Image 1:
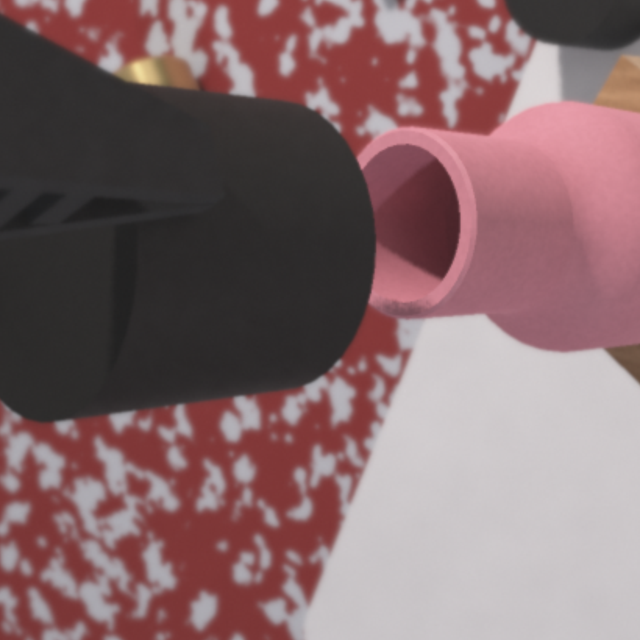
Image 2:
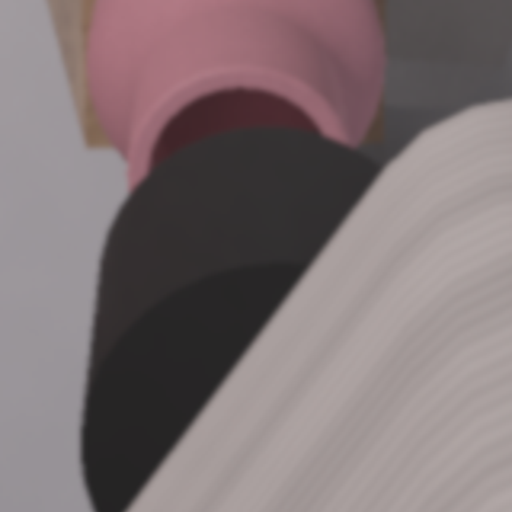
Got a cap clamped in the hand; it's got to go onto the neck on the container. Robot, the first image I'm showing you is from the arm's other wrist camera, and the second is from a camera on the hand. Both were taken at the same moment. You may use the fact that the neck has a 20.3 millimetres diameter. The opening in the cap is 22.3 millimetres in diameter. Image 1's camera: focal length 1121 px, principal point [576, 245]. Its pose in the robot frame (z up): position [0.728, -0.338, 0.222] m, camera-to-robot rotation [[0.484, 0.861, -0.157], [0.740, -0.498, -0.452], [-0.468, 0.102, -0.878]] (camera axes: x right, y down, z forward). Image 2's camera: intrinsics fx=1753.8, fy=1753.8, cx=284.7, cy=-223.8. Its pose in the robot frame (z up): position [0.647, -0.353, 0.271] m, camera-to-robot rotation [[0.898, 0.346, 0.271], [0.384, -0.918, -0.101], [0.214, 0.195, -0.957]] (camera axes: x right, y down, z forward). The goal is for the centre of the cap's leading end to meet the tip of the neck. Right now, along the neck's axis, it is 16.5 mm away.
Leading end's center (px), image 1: [276, 245]
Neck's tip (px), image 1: [401, 223]
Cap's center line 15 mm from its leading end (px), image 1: [129, 246]
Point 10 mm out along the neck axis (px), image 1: [328, 221]
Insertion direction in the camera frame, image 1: [0.59, 0.00, 0.81]
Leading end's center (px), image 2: [265, 280]
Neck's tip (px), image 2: [240, 174]
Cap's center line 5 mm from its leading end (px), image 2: [267, 312]
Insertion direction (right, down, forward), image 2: [-0.04, -0.20, 0.98]
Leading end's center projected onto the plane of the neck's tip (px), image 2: [259, 191]
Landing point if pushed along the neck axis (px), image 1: [404, 245]
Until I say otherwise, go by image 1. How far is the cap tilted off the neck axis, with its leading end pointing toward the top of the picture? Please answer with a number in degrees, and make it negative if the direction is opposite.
0
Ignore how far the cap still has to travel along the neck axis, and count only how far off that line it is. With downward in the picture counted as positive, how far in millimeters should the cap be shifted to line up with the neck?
-2.4 mm
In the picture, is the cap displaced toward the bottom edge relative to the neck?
Yes
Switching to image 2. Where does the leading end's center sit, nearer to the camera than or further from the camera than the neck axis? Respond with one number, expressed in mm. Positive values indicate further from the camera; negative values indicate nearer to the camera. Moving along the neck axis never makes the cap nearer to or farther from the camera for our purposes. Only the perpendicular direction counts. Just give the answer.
1.7
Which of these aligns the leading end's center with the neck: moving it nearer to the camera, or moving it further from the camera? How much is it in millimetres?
1.7 mm nearer
